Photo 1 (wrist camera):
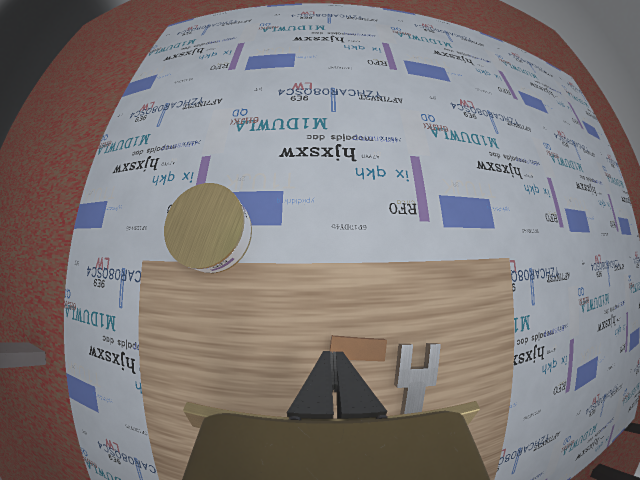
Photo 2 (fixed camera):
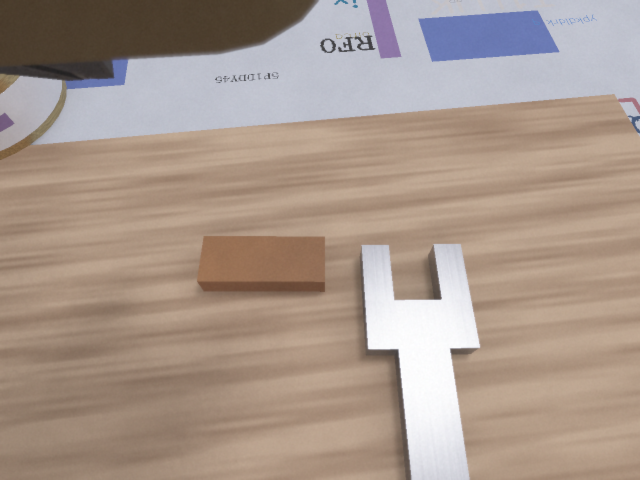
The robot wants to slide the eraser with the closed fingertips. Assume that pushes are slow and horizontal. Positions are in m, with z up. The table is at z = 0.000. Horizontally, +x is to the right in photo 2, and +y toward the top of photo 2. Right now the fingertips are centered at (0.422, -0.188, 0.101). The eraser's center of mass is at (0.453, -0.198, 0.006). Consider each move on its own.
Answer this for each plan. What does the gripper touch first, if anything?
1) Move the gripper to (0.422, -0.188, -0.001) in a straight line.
The eraser
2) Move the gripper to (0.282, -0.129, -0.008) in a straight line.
The can
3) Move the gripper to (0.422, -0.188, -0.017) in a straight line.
The eraser
